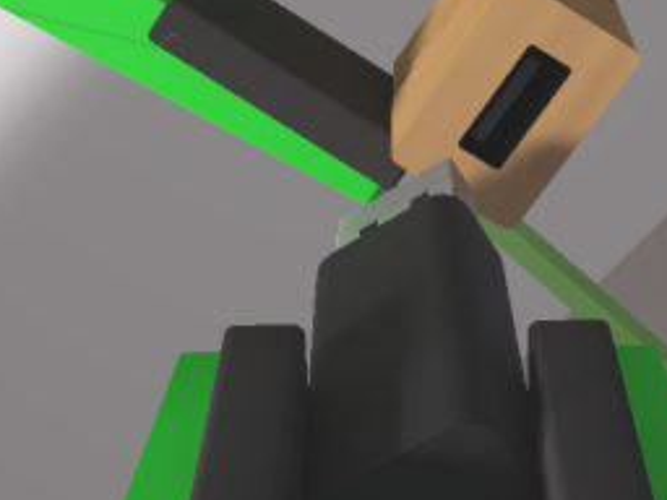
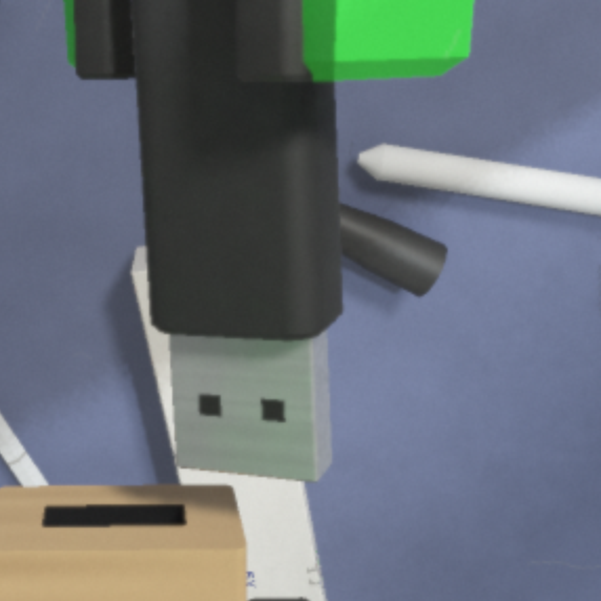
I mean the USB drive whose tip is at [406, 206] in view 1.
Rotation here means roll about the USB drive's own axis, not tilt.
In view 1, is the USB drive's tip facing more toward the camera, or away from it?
Away
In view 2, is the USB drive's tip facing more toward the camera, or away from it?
Away
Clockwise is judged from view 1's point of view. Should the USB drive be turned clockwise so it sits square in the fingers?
Yes
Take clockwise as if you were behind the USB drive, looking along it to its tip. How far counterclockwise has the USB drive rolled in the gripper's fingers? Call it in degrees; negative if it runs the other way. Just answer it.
31
